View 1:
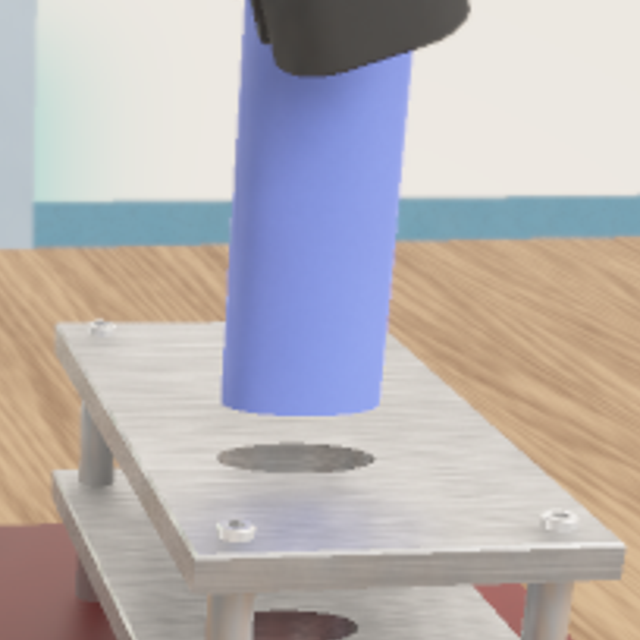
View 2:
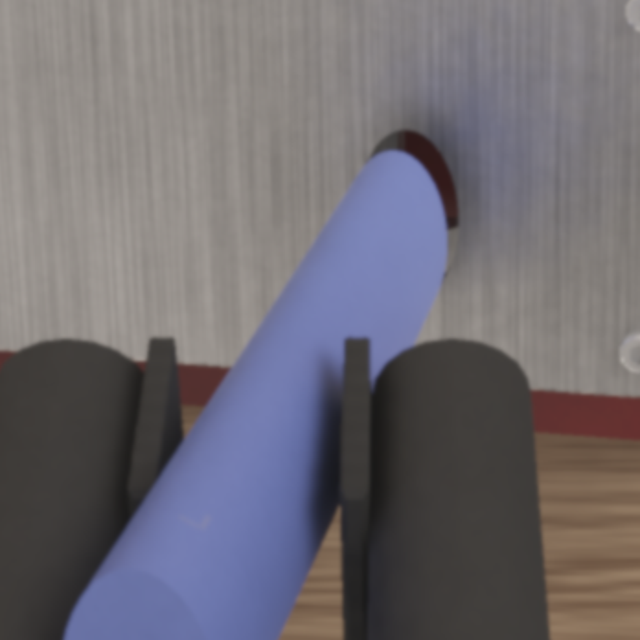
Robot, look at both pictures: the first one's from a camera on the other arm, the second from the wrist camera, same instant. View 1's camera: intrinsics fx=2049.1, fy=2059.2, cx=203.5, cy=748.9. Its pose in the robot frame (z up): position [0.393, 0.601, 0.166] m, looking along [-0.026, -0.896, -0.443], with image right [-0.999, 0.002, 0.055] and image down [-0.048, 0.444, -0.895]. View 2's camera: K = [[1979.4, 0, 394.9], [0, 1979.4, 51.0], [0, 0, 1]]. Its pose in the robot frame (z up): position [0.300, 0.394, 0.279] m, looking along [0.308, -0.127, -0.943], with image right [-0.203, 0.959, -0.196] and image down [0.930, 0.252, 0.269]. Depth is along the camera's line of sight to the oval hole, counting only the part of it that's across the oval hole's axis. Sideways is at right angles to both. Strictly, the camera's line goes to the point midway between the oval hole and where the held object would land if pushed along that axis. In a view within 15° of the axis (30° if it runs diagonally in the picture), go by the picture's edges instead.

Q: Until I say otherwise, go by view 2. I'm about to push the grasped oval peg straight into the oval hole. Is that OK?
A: Yes. It's lined up and straight, so slide it straight in.
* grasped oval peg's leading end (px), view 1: (300, 402)
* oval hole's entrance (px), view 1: (295, 458)
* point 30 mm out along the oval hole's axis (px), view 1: (316, 193)
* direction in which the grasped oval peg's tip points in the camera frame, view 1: [-0.05, 0.90, 0.44]
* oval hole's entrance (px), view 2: (407, 216)
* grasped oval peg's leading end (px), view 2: (395, 239)
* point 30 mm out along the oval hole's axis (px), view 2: (343, 334)
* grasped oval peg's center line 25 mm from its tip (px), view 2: (339, 341)
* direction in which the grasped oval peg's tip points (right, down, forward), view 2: [0.20, -0.27, 0.94]
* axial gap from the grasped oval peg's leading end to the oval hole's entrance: 6.6 mm
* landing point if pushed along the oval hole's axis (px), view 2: (407, 216)
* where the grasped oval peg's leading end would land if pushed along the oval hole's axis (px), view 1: (296, 458)
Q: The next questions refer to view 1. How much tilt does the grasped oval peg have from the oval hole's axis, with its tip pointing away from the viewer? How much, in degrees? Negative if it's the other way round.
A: 0
